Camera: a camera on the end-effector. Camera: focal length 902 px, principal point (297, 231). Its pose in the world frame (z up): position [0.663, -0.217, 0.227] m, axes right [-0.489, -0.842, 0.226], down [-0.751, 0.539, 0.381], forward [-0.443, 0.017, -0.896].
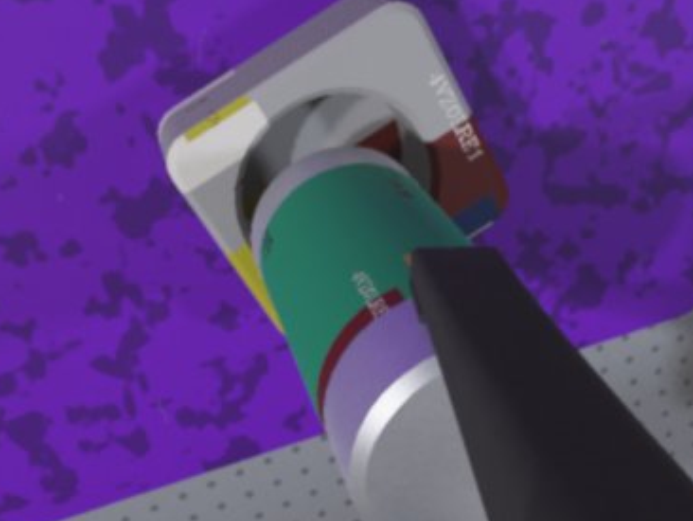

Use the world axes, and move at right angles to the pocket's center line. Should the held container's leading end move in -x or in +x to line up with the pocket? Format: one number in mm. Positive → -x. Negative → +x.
-4.3
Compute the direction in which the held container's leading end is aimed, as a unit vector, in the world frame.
[0.04, -0.02, -1.00]
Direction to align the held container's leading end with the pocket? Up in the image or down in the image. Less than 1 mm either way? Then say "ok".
Up
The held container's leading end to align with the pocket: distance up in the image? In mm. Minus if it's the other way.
6.5
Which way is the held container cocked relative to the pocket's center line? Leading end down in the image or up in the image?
Up
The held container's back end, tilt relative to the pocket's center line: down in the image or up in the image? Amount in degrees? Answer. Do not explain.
Down, 2.5°
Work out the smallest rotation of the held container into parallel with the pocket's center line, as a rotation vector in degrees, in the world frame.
[1, 2, 0]
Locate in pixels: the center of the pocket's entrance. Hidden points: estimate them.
(340, 192)
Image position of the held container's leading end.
(336, 226)
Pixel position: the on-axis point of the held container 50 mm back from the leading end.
(403, 333)
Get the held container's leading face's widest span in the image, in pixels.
159 px
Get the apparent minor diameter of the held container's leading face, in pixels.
138 px
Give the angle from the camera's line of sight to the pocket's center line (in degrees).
25.8°
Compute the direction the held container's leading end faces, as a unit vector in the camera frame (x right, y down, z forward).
[-0.23, -0.42, 0.88]
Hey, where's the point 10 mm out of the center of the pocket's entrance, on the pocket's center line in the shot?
(351, 206)
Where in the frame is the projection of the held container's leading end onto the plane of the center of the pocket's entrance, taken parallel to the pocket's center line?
(329, 217)
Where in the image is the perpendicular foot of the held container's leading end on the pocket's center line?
(347, 200)
